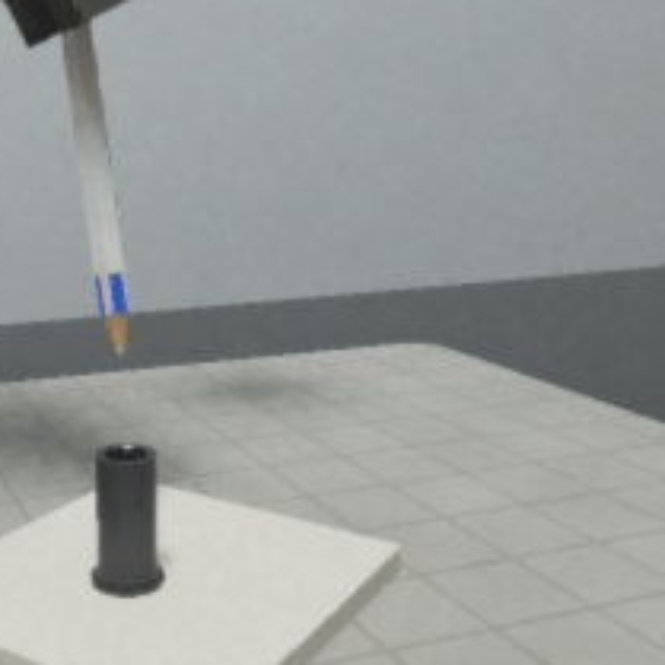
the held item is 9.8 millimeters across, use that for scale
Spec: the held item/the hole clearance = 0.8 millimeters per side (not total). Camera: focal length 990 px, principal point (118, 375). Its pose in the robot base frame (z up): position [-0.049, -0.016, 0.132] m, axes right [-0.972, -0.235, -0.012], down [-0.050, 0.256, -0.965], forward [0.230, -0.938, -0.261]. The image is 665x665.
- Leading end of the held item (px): (122, 357)
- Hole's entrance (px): (126, 453)
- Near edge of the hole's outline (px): (126, 460)
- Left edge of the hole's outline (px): (104, 453)
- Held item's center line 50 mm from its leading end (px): (97, 182)
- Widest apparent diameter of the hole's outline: 43 px
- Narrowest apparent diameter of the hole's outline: 15 px
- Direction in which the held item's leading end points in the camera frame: [0.14, 0.98, 0.14]
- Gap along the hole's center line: 17.4 mm
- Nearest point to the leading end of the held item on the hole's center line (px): (125, 388)
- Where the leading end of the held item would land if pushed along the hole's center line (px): (122, 414)
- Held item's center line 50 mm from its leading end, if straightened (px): (120, 180)
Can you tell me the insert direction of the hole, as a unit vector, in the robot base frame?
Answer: [0.00, 0.00, -1.00]
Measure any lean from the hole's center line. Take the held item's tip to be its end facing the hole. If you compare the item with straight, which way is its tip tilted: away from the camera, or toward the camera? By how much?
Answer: Toward the camera, 7.0 degrees
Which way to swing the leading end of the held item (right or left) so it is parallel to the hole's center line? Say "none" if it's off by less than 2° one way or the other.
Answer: Left
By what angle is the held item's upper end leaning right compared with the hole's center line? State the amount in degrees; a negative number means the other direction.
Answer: -7.2
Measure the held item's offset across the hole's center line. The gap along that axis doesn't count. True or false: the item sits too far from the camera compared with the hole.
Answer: True
